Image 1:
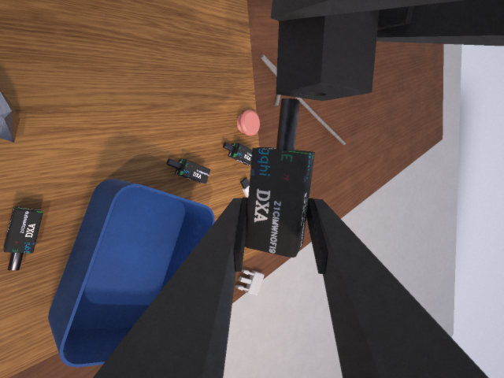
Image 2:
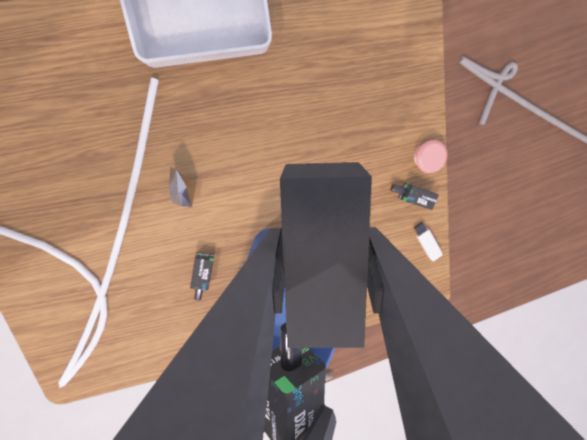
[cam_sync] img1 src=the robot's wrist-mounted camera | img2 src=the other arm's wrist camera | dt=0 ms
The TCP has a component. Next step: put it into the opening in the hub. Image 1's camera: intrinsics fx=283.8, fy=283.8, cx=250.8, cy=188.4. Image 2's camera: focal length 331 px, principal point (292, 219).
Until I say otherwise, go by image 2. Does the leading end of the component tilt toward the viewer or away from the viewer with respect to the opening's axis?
Toward
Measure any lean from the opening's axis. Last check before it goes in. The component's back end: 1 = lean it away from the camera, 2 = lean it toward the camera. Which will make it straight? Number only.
2
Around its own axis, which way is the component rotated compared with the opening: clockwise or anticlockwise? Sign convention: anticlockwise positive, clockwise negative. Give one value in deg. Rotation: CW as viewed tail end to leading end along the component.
-41
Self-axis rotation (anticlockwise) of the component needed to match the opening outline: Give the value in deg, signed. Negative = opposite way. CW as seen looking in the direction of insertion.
+41
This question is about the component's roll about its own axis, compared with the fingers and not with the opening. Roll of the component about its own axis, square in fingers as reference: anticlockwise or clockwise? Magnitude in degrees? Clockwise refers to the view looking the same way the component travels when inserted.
16° anticlockwise
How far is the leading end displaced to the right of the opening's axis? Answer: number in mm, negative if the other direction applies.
-10.3
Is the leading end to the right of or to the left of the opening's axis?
Left
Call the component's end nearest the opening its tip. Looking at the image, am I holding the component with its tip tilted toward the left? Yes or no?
No
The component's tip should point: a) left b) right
a
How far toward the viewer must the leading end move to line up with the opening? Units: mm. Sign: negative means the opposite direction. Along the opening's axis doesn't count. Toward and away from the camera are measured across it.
+0.3
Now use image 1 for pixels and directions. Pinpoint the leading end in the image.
(290, 100)
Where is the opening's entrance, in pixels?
(313, 94)
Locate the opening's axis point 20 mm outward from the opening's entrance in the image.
(310, 149)
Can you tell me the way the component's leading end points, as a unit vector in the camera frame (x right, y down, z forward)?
[0.09, -0.98, -0.19]
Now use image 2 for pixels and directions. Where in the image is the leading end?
(291, 326)
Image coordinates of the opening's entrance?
(319, 319)
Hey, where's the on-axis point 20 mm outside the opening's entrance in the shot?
(319, 364)
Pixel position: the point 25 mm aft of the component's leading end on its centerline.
(291, 377)
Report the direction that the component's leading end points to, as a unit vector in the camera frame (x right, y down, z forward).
[-0.01, -0.92, -0.38]
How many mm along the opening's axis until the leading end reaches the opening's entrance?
3.1 mm
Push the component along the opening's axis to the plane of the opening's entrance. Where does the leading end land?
(290, 319)
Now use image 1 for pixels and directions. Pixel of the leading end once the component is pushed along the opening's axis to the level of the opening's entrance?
(291, 91)
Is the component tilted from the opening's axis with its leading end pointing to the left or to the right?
Right
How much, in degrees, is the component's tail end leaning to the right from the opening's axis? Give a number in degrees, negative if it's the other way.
-4
